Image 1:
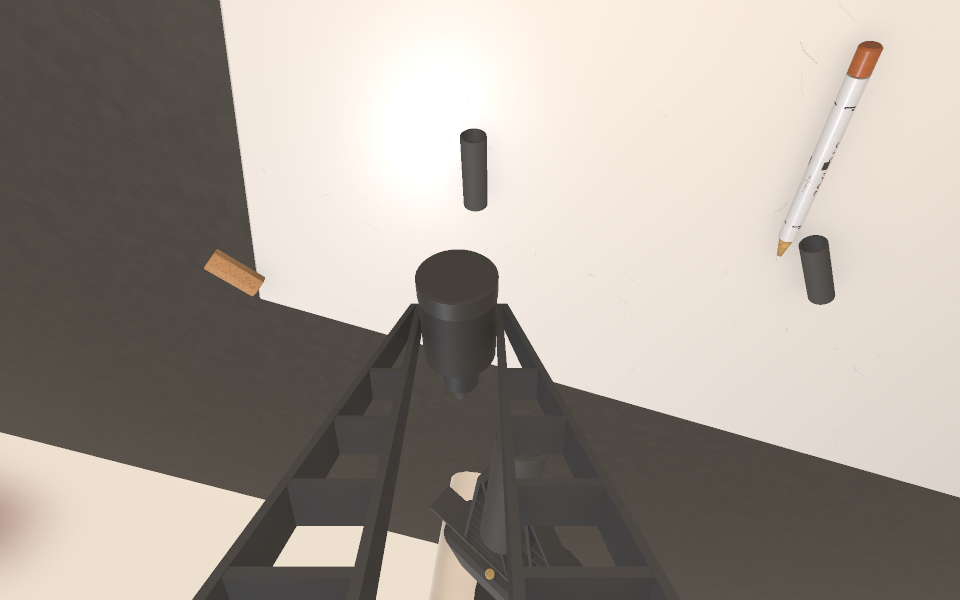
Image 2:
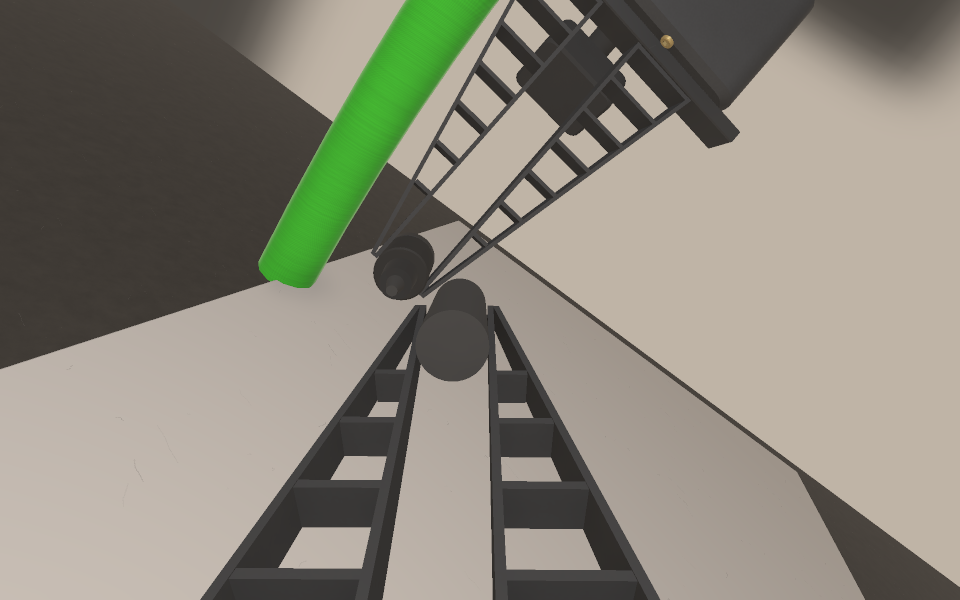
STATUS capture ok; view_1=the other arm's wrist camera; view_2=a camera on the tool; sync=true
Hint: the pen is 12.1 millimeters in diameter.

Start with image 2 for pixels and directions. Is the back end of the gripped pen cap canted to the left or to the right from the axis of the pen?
left
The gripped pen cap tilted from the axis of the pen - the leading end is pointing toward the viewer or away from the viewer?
away
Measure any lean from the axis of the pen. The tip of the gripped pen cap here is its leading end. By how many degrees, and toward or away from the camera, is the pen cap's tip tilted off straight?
7 degrees, away from the camera.
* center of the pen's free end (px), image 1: (461, 394)
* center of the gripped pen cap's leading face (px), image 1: (524, 438)
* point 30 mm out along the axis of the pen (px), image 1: (463, 448)
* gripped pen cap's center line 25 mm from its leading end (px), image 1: (512, 488)
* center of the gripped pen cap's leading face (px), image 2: (460, 303)
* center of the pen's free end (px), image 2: (391, 290)
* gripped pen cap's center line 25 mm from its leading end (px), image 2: (456, 320)
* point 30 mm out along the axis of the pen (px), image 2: (373, 323)
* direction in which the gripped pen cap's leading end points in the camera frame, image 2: [0.00, -0.17, 0.99]
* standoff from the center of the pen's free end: 0.0036 m
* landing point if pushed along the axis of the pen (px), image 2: (460, 300)
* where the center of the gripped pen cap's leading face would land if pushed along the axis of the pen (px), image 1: (524, 431)
